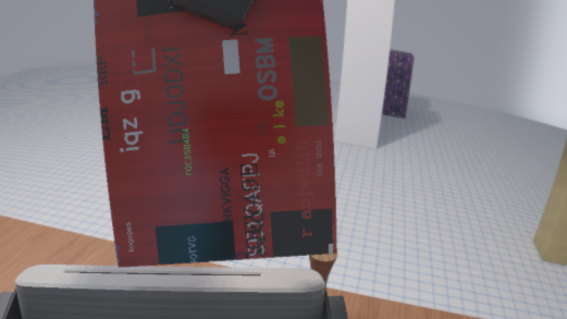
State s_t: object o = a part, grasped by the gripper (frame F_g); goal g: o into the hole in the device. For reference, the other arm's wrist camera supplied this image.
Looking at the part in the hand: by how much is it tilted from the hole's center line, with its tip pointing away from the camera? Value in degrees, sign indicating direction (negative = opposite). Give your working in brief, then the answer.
If it were straight, the part would be seen about 70° from end-on
It's seen about 74° from end-on
Its tail end leans 74 - 70 = 4° further from the camera, so its tip points nearer to the camera
Answer: -4
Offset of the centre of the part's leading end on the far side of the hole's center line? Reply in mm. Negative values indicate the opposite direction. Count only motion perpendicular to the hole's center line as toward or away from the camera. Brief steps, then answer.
Tip at (226, 260), hole at (159, 272)
Gap along the axis ≈ 7.1 mm
Pushed straight in, it lands at (226, 287)
Its miss has a component of 17.1 px nearer to the camera
Scale that way ≈ 1.48 px/mm
Offset = 17.1 / 1.48 = 11.6 mm
Answer: -11.6
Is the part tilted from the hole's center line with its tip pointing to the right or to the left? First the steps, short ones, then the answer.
Tip at (226, 260)
50 mm back along its center line: (209, 50)
If it were straight, that would be at (226, 47)
The difference has a component of 15.4 px to the left
At about 4.43 px/mm, that's 15.4 / 4.43 = 3.5 mm
Its tail end leans asin(3.5 / 50) = 4° that way, so its tip points to the right
Answer: right
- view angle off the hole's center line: 69 degrees
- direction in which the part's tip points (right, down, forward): [0.07, 0.97, 0.25]
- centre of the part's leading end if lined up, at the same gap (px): (157, 247)
